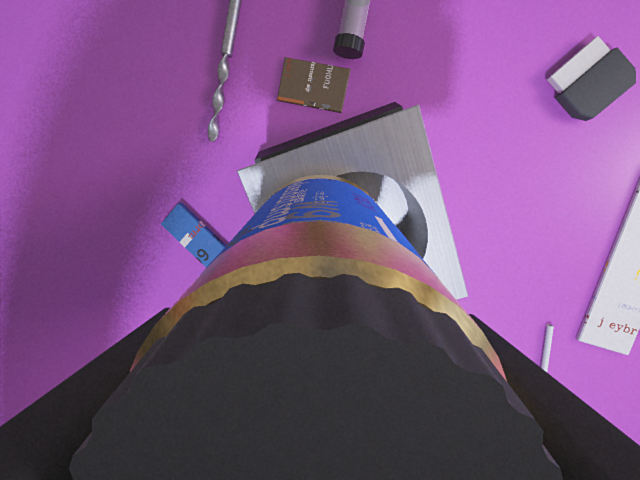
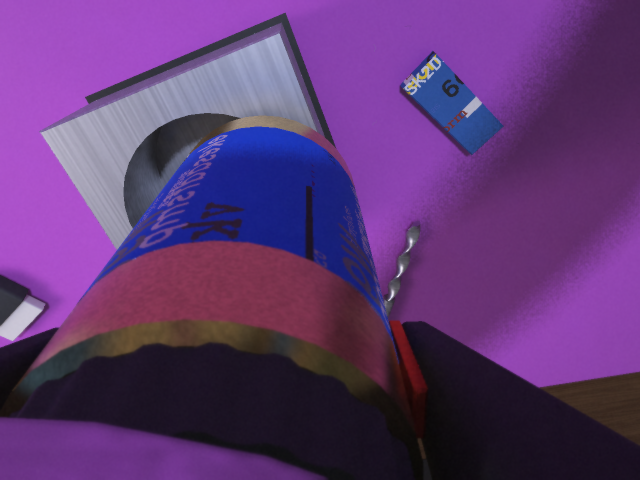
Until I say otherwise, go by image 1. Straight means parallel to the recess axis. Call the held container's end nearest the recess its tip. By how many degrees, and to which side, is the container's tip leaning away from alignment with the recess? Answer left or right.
2 degrees, left
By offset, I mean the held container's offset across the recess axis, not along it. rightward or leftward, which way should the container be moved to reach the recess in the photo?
rightward
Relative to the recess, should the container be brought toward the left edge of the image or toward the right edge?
It should be brought toward the right edge.
